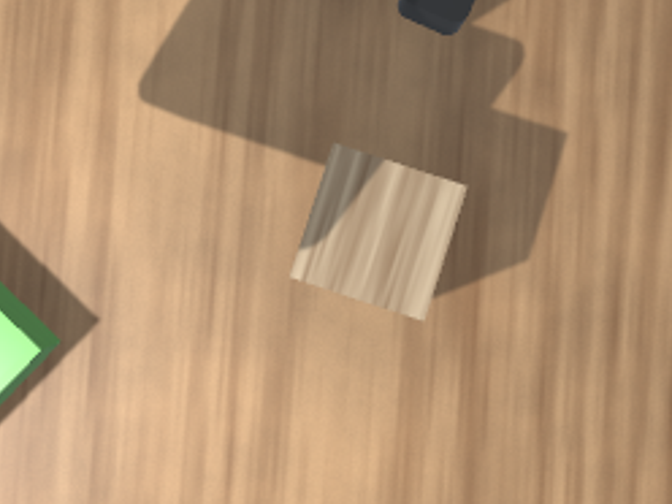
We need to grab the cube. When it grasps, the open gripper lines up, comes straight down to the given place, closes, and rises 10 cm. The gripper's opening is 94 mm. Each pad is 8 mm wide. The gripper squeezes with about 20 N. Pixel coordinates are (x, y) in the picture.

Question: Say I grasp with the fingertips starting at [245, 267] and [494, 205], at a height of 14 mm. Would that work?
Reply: Yes
